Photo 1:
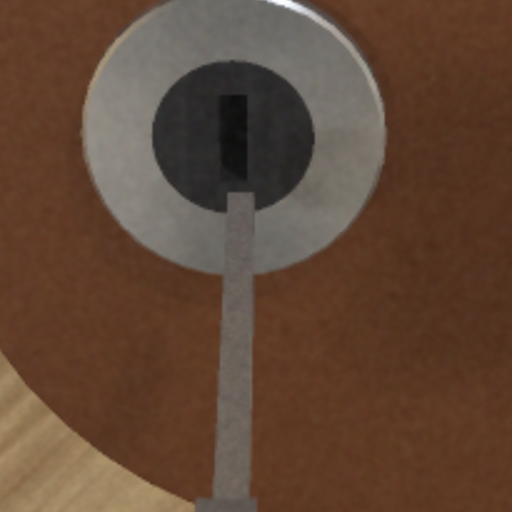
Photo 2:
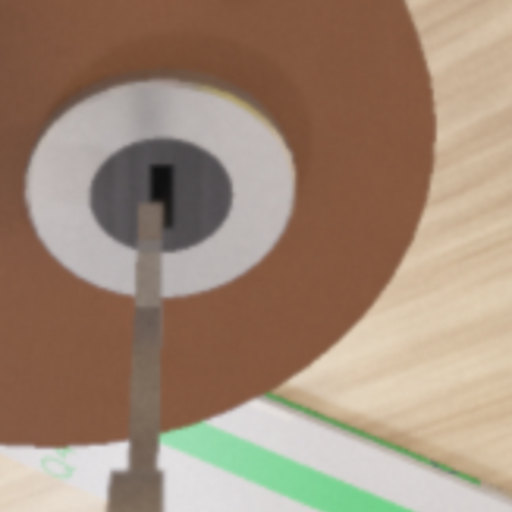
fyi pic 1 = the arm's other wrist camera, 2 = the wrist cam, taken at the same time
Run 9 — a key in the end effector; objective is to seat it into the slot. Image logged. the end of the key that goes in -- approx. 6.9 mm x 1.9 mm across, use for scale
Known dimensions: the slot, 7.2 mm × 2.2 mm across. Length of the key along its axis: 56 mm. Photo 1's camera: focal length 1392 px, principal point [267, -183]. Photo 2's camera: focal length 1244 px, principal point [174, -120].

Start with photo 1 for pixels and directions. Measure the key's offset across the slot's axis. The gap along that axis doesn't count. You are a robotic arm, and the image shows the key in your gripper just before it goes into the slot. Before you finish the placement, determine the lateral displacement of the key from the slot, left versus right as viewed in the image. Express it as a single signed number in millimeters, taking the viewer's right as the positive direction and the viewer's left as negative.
+1 mm

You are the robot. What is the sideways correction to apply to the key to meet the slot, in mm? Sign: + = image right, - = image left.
-1 mm

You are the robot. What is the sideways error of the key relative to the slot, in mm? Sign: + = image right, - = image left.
+1 mm

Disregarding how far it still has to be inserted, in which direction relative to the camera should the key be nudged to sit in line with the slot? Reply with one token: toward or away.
toward

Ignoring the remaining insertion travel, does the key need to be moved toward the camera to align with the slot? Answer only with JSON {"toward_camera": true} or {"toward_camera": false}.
{"toward_camera": true}

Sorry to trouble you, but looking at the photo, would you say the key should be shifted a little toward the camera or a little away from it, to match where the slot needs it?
toward

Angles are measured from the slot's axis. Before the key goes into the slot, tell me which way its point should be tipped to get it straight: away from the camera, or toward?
Away

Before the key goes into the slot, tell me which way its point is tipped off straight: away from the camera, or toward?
Toward

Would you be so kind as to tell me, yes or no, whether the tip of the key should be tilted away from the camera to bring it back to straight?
Yes

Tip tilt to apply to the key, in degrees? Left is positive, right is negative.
-2.6°

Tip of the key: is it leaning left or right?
Left.

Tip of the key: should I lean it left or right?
Right.
